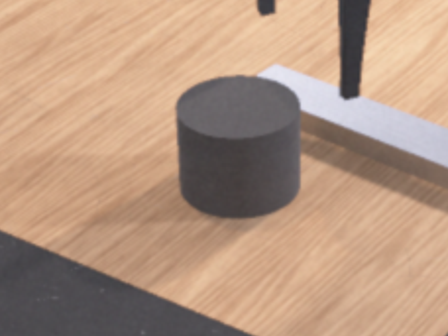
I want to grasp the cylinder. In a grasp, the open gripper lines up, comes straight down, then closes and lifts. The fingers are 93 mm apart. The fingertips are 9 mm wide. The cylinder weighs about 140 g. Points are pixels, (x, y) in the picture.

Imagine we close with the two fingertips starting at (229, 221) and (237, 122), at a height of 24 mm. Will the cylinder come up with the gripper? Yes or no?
No
